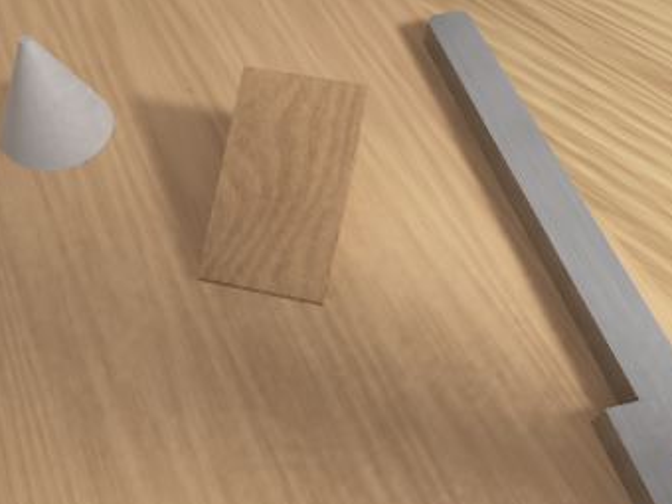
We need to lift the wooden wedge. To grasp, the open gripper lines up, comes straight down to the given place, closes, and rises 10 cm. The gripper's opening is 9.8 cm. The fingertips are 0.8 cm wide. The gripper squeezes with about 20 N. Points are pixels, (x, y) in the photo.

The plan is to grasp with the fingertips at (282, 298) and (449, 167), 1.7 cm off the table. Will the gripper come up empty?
Yes
